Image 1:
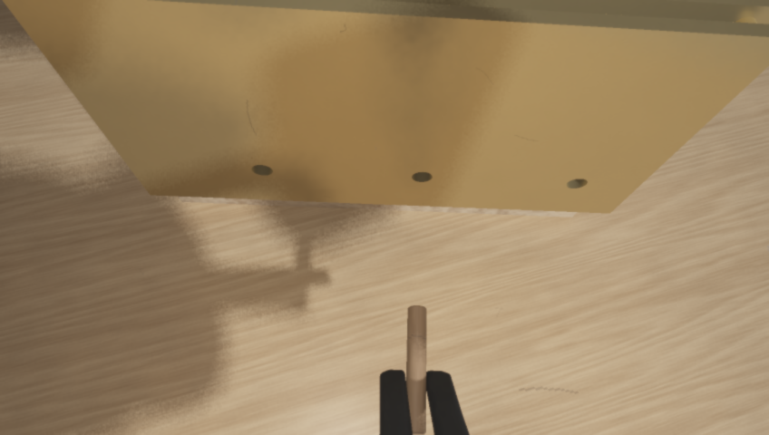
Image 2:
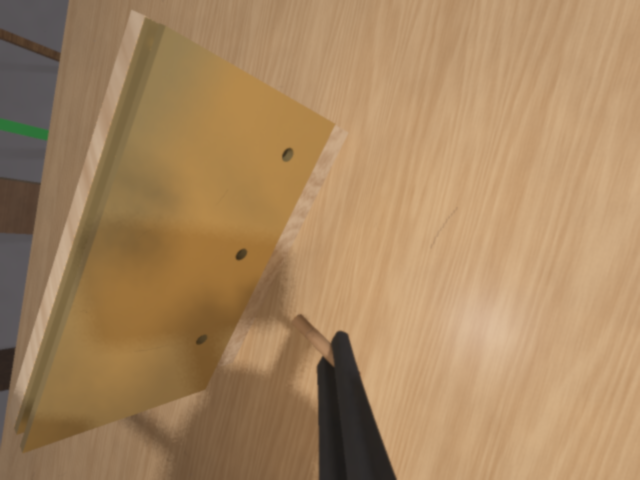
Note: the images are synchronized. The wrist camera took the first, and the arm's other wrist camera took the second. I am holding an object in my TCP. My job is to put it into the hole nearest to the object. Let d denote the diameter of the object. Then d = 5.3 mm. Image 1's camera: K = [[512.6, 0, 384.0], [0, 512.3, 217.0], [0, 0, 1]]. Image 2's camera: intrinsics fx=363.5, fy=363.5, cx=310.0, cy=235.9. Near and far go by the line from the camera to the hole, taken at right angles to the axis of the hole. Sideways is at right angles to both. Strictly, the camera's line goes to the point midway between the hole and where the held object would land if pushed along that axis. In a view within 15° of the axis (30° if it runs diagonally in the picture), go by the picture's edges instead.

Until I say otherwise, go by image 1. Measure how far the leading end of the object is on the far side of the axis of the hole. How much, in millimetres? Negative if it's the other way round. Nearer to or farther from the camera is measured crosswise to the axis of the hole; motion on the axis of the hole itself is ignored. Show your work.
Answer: Image 1: tip at (417, 307), hole at (422, 177)
Image 2: tip at (296, 318), hole at (241, 254)
Let g be the gap along the axis, d the offset away from image 1's camera, and s the offset to the right in image 1
s ≈ -2.1 mm
In image 1 it looks 35.9 mm out along the axis: 0.87 g + 0.49 d = 35.9
In image 2 it looks 3.8 mm across the axis (down is positive): -0.6 d - 0.8 s = 3.8
Solving: g = 43.3 mm, d = -3.5 mm
So: -3.5
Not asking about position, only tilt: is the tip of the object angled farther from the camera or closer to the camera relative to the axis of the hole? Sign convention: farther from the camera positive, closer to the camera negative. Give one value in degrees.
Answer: 0
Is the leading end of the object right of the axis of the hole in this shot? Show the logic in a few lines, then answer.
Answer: Tip at (417, 307), hole at (422, 177)
Gap along the axis ≈ 43.2 mm
Pushed straight in, it lands at (415, 171)
Its miss has a component of 6.8 px left
Scale that way ≈ 3.19 px/mm
Offset = 6.8 / 3.19 = 2.1 mm
So: no
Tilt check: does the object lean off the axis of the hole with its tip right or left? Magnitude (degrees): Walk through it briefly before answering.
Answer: Tip at (417, 307)
30 mm back along its center line: (415, 424)
If it were straight, that would be at (418, 424)
The difference has a component of 3.3 px left
At about 3.99 px/mm, that's 3.3 / 3.99 = 0.8 mm
Its back end leans asin(0.8 / 30) = 2° that way, so its tip points right
So: 2° right
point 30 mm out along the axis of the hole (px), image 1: (423, 266)
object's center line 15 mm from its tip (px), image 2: (322, 344)
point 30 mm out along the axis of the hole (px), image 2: (283, 293)
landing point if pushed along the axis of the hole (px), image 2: (234, 259)
